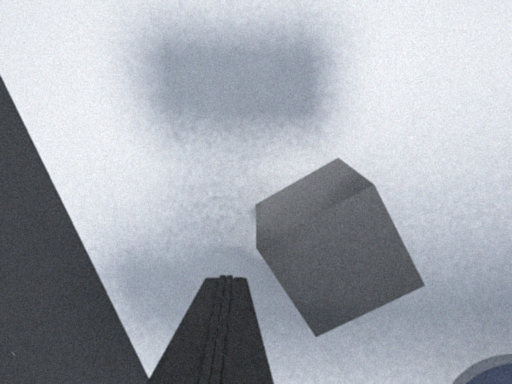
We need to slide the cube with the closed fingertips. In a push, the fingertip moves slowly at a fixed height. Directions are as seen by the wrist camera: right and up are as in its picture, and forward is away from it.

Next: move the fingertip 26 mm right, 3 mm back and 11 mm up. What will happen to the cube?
It slides along with almost no turn.
